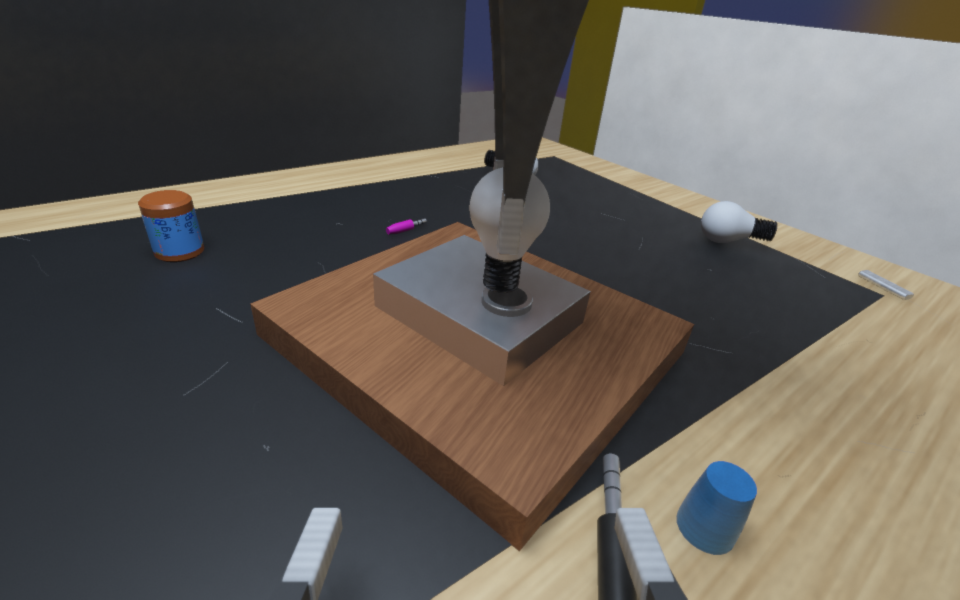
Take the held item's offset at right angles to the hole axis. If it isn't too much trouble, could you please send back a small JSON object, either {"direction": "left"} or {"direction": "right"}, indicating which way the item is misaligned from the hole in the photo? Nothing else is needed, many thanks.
{"direction": "left"}

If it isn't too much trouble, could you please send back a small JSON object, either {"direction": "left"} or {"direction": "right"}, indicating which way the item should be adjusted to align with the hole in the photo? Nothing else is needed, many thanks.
{"direction": "right"}
